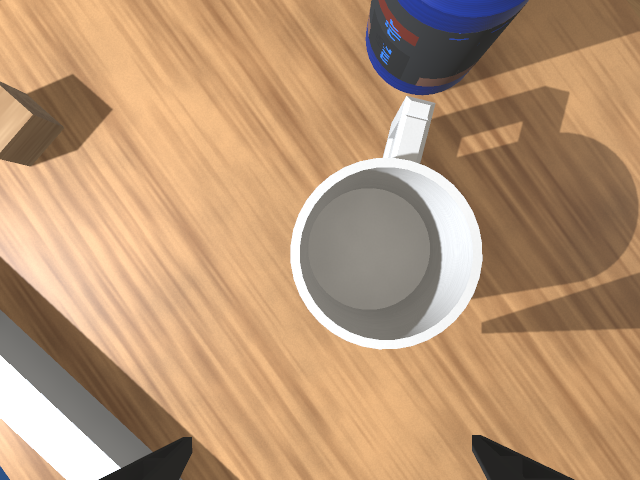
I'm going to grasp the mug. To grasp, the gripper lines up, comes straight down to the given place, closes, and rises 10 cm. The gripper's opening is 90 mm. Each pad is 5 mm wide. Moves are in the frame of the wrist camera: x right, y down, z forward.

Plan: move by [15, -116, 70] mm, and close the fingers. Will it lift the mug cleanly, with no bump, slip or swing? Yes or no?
Yes

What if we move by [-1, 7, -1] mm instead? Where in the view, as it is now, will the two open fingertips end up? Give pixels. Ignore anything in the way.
[187, 468] and [468, 466]

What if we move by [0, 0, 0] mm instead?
[192, 443] and [471, 441]
